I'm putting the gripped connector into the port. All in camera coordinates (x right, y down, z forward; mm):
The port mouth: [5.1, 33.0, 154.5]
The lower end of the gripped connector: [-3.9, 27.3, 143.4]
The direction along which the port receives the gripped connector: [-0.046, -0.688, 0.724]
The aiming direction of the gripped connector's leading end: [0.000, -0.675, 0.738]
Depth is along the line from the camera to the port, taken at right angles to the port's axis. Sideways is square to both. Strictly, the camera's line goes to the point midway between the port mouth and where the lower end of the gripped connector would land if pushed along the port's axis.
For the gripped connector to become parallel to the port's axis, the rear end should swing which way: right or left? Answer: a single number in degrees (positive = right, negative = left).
3
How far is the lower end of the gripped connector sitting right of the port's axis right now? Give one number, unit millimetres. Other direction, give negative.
-8.8
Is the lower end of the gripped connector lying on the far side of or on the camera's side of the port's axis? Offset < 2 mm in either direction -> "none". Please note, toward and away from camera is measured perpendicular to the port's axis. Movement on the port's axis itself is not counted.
Camera's side
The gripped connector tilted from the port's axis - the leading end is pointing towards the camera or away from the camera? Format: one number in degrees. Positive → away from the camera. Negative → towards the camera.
1
